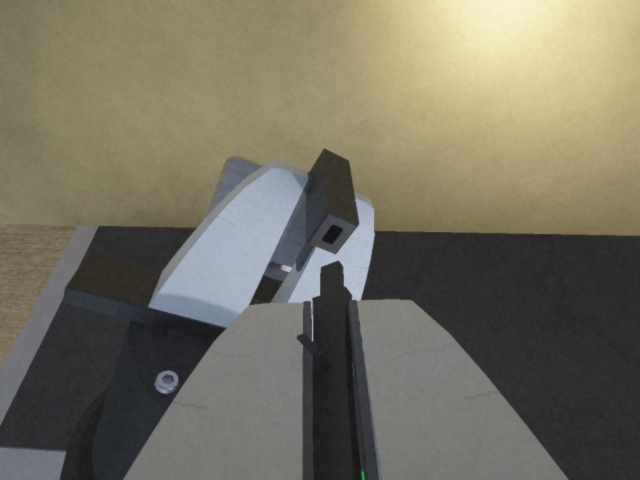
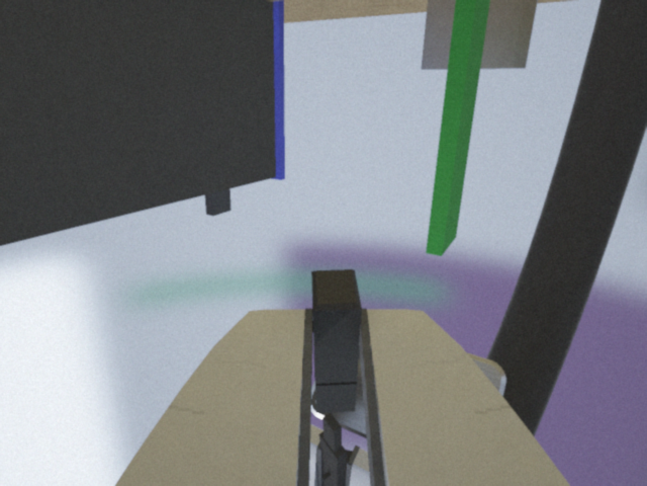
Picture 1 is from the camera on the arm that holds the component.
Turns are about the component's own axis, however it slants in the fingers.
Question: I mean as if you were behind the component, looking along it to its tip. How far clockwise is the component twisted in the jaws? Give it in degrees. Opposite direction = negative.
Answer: -28.0

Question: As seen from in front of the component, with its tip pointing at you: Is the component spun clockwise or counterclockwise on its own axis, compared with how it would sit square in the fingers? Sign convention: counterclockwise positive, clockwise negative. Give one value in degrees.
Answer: -28.0

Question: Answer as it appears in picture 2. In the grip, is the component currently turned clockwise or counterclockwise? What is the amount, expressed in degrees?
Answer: 28.0 deg clockwise
